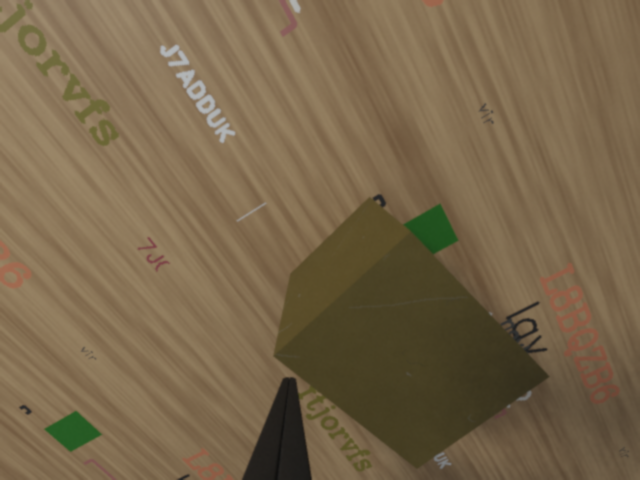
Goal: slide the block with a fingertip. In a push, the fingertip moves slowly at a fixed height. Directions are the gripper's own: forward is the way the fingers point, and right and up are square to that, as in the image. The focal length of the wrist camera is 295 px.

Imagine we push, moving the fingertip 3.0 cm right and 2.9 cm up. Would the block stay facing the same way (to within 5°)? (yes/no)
yes

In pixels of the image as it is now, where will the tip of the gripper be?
(361, 324)
